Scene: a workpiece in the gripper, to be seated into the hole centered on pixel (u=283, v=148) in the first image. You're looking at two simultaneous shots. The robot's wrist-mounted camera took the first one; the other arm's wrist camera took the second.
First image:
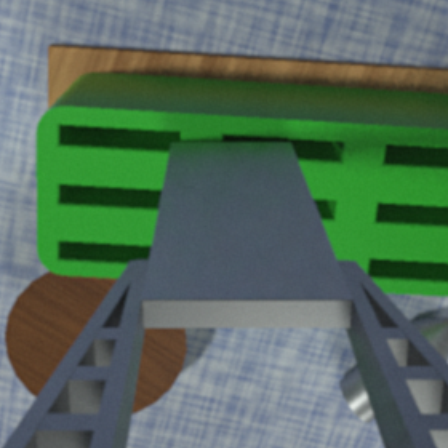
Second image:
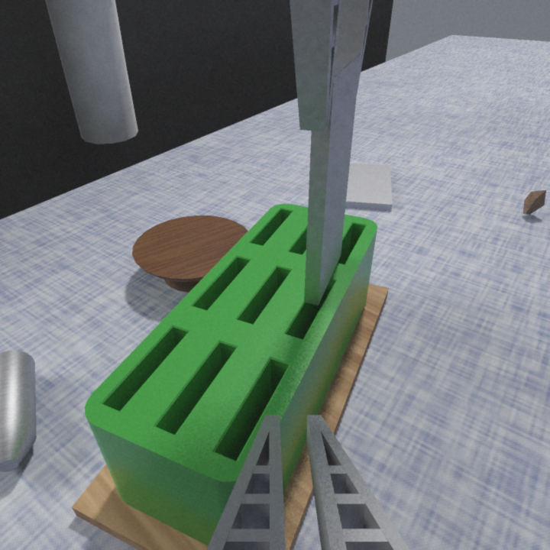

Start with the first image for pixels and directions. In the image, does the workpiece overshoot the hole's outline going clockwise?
No.
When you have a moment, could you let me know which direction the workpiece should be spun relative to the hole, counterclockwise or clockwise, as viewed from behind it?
Clockwise
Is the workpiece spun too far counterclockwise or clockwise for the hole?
Counterclockwise
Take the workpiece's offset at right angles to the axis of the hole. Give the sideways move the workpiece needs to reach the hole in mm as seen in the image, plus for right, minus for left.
+17.9 mm
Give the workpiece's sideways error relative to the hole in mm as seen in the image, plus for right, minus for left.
-17.9 mm
